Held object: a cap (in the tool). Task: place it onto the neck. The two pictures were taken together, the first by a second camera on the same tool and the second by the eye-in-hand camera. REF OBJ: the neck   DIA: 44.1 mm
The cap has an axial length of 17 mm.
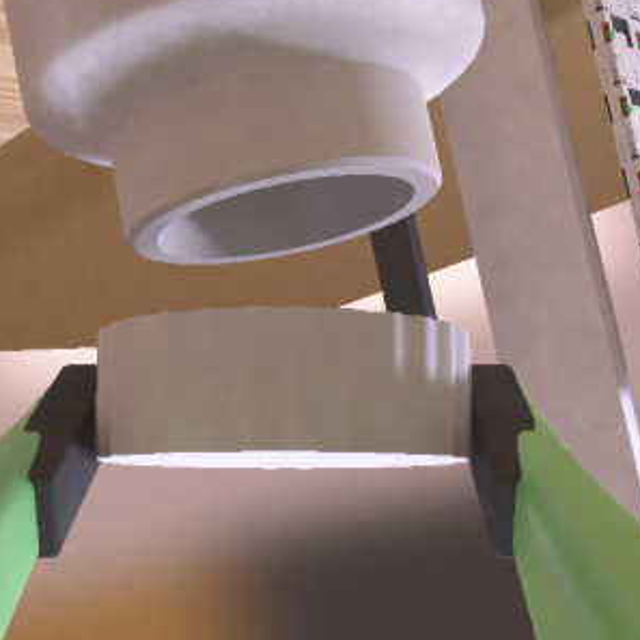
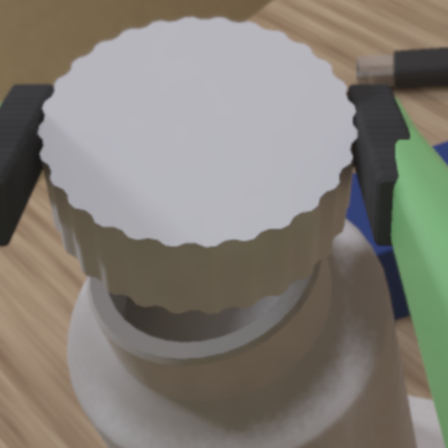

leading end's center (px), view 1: x=285, y=337
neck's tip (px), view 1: x=287, y=219
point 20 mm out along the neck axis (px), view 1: x=316, y=360
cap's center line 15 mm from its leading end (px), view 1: x=284, y=445
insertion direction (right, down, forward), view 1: [-0.20, -0.97, 0.10]
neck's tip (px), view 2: x=201, y=255
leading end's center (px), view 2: x=201, y=188
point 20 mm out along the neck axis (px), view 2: x=174, y=185
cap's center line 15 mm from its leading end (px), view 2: x=198, y=128
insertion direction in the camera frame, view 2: [0.20, 0.68, 0.71]
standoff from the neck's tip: 15.7 mm
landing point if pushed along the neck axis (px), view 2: x=220, y=242
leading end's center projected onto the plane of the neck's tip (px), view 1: x=262, y=228
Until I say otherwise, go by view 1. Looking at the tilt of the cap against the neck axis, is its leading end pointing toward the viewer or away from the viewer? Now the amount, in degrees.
0°
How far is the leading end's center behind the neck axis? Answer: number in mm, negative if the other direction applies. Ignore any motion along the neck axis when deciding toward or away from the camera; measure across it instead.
2.2
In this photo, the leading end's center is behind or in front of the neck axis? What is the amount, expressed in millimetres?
behind, 2.2 mm
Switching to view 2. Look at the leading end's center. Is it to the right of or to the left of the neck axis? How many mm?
right, 4.1 mm
